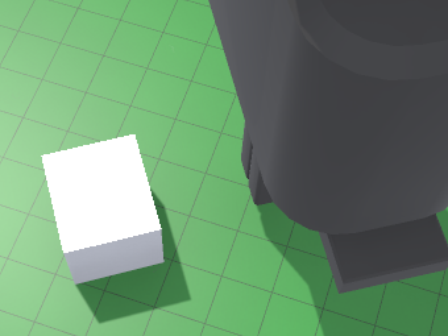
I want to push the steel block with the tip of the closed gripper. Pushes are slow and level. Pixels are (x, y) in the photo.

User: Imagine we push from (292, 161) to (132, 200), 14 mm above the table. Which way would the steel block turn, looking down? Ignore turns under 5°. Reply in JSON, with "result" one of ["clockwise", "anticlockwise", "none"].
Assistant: {"result": "none"}
